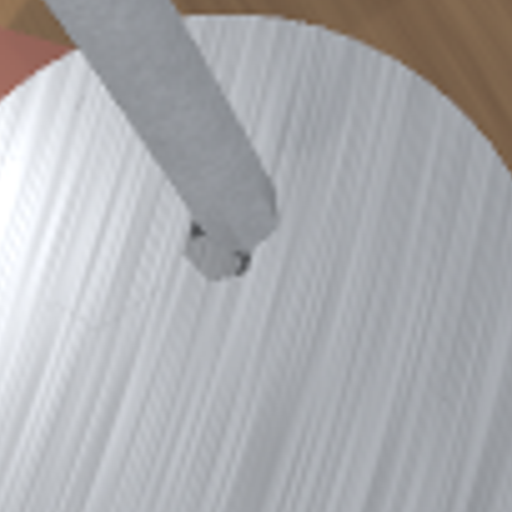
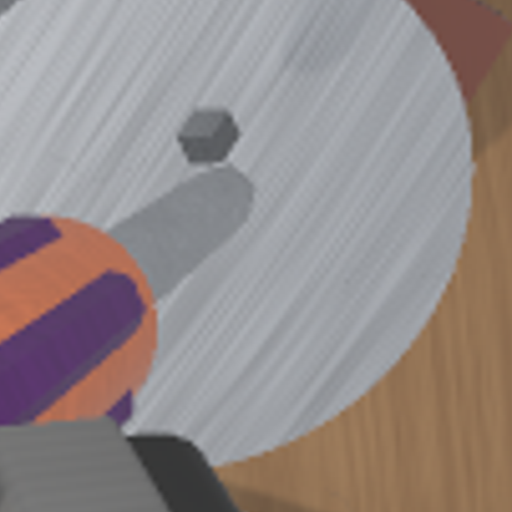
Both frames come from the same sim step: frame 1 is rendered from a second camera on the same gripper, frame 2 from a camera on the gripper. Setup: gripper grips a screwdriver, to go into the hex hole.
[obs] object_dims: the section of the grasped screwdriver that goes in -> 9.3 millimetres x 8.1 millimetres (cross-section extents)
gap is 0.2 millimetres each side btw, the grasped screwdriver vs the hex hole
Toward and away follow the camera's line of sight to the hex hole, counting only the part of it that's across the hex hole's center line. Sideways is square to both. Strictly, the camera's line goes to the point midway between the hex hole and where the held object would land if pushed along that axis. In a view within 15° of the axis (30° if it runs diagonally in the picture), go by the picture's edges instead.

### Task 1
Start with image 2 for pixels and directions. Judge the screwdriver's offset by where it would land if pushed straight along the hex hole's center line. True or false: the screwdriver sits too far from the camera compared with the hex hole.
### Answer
True
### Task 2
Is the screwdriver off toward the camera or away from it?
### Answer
away
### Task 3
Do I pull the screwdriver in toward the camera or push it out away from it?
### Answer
Pull it in toward the camera, 1.2 mm.
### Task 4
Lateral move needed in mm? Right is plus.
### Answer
1.7 mm
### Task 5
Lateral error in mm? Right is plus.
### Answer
-1.7 mm
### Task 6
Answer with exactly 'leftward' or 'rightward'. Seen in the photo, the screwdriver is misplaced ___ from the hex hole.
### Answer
leftward
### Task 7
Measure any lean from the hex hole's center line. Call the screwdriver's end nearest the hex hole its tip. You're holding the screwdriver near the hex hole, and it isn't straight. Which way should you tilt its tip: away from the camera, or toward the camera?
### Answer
toward
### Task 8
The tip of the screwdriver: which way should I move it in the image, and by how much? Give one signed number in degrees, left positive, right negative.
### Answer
12°
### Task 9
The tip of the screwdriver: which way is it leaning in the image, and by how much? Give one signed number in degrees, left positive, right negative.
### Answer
-12°
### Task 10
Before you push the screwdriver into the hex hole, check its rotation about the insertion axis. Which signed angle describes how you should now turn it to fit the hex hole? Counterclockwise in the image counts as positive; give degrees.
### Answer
-23°
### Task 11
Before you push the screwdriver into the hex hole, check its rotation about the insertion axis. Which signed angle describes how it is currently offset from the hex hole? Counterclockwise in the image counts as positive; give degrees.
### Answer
+23°
